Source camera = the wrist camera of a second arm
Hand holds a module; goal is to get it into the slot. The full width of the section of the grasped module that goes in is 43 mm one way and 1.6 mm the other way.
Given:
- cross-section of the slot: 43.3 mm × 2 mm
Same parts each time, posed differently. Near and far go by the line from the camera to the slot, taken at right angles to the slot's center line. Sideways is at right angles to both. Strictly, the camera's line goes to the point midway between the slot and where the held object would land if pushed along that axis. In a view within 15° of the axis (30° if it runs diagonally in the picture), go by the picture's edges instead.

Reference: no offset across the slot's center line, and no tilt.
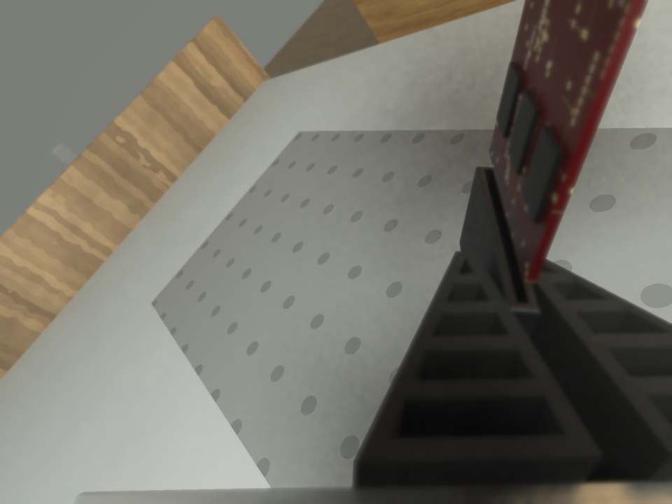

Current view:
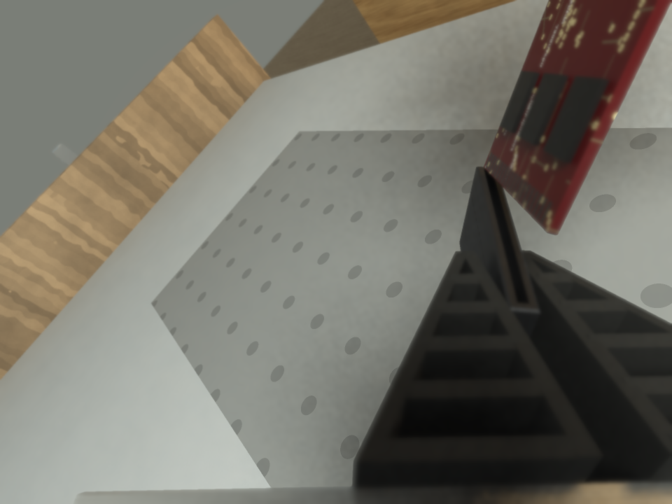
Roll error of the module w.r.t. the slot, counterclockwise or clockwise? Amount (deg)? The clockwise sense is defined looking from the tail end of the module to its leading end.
0 degrees
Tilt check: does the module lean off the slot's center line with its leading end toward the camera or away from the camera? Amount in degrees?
toward, 20 degrees
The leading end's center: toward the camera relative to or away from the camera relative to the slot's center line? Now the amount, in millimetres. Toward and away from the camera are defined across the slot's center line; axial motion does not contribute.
0.0 mm
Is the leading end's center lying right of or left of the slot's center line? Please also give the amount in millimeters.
0.0 mm
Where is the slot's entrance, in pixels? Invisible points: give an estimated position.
[502, 224]
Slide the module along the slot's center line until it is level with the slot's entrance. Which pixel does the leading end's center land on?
[502, 224]

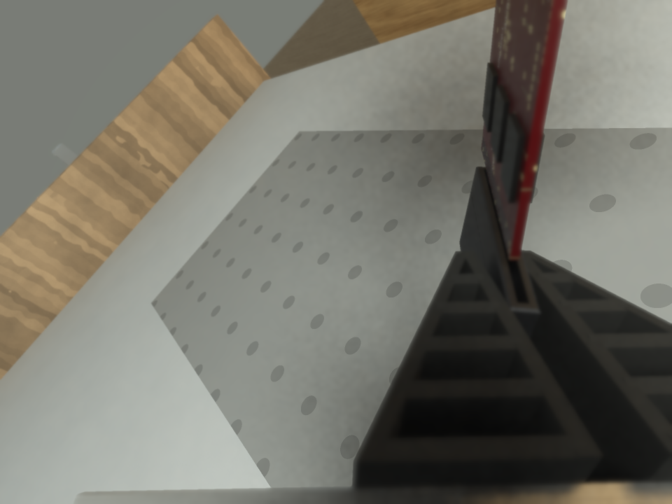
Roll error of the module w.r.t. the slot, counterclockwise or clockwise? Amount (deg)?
clockwise, 1 degree
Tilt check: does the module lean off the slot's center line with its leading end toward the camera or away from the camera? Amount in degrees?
0 degrees
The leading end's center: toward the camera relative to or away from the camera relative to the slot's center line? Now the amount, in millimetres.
away, 6.0 mm
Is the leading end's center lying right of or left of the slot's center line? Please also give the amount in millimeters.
left, 2.6 mm
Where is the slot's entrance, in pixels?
[502, 224]
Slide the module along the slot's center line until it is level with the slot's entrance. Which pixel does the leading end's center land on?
[493, 205]

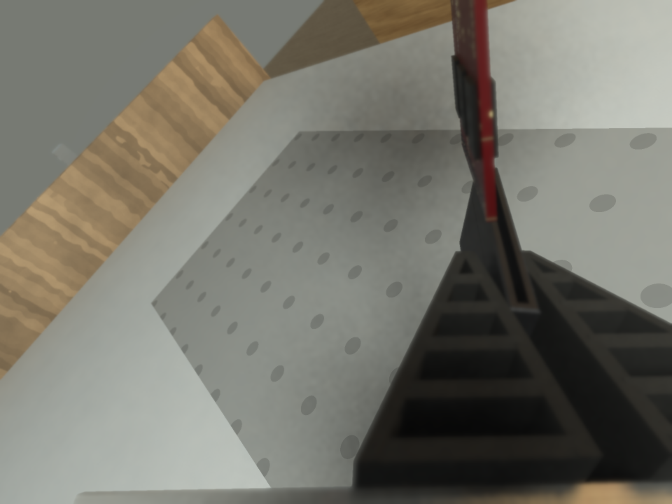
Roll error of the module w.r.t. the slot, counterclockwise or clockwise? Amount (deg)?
0 degrees
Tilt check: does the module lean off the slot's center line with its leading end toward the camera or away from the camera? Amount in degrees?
toward, 7 degrees
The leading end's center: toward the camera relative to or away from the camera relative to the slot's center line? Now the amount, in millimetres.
away, 5.7 mm
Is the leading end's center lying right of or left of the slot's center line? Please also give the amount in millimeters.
left, 7.3 mm
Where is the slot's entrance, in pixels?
[502, 224]
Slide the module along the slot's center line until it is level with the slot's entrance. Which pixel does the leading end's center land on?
[470, 201]

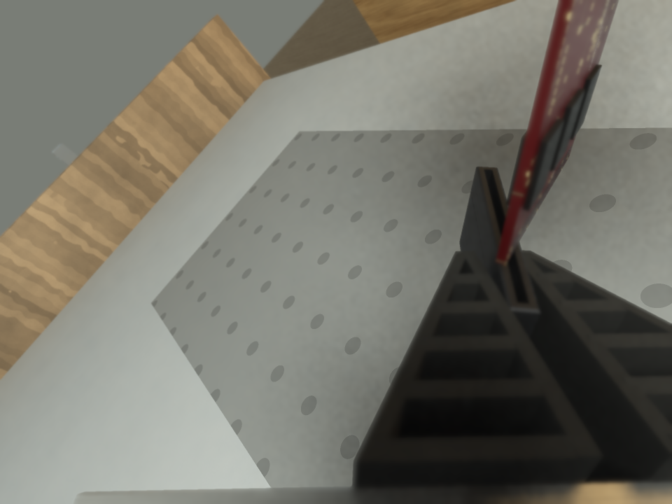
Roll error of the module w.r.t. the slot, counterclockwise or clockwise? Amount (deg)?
clockwise, 28 degrees
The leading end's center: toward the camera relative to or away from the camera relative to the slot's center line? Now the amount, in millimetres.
away, 4.4 mm
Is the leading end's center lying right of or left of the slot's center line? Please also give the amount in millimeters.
right, 5.0 mm
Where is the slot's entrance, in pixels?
[502, 224]
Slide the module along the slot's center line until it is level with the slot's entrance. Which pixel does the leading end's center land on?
[531, 219]

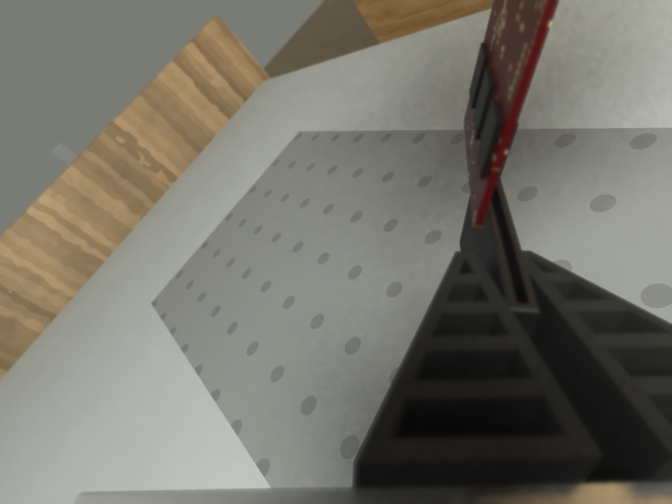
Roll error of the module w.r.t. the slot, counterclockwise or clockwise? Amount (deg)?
clockwise, 2 degrees
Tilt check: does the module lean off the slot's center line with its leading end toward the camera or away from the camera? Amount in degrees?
away, 3 degrees
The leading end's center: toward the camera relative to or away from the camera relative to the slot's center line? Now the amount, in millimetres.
away, 17.4 mm
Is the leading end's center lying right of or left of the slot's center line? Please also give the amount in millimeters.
left, 9.2 mm
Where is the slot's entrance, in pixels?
[502, 224]
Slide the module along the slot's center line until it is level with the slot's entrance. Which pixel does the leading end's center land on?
[469, 173]

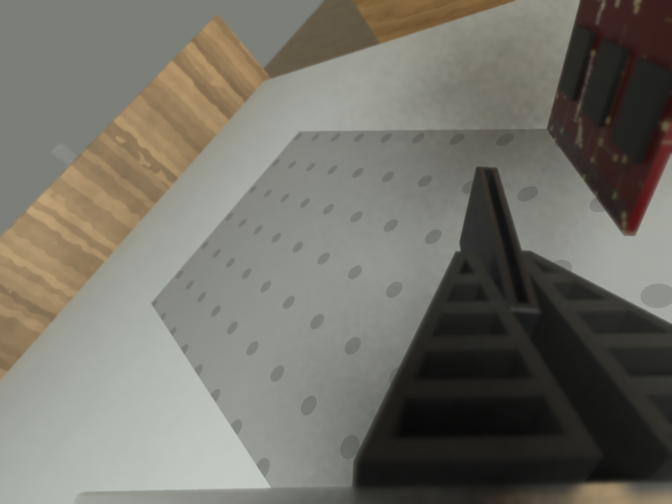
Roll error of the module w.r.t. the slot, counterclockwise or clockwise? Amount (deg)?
0 degrees
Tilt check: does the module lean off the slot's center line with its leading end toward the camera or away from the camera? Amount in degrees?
toward, 5 degrees
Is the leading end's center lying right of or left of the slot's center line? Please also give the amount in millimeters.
right, 10.1 mm
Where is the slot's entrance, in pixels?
[502, 224]
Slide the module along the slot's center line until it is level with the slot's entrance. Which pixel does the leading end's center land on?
[559, 227]

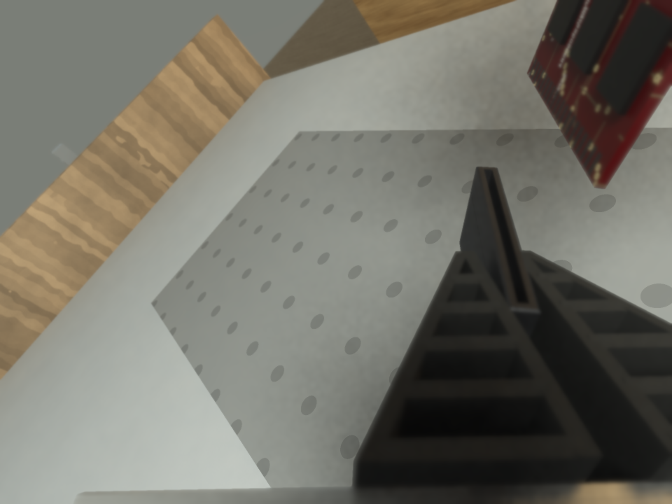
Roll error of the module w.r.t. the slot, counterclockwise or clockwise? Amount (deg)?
counterclockwise, 2 degrees
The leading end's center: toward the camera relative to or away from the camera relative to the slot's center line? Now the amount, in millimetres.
away, 6.8 mm
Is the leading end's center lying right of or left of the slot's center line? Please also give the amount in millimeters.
right, 3.9 mm
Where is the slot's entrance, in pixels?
[502, 224]
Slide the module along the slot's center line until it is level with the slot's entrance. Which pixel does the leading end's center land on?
[527, 211]
